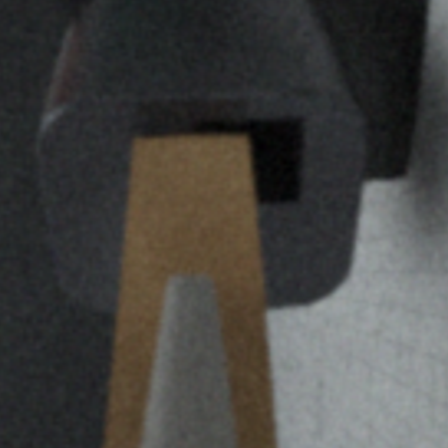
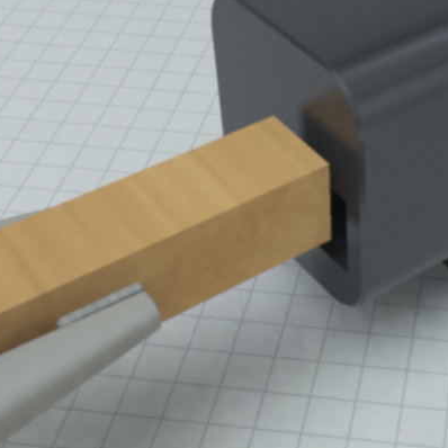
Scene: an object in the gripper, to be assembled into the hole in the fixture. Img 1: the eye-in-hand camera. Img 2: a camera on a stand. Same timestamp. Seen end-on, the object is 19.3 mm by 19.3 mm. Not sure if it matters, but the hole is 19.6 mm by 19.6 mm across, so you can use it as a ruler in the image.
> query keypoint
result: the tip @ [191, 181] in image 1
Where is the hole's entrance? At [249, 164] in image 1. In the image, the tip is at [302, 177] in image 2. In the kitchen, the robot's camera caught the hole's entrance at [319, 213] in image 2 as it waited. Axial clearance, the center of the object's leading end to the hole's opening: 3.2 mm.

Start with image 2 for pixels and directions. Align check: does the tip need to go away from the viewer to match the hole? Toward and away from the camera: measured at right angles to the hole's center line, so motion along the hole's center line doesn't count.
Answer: yes

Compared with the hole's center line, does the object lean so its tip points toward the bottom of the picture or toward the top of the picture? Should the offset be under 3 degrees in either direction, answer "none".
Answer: none
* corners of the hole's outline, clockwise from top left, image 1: [194, 121], [305, 116], [299, 202], [196, 206]
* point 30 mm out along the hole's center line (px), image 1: [262, 283]
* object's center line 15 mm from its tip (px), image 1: [191, 238]
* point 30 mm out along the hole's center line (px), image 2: [191, 275]
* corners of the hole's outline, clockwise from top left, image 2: [291, 153], [346, 201], [348, 274], [295, 224]
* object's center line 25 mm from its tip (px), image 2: [191, 227]
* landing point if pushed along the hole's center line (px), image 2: [315, 171]
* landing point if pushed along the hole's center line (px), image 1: [191, 170]
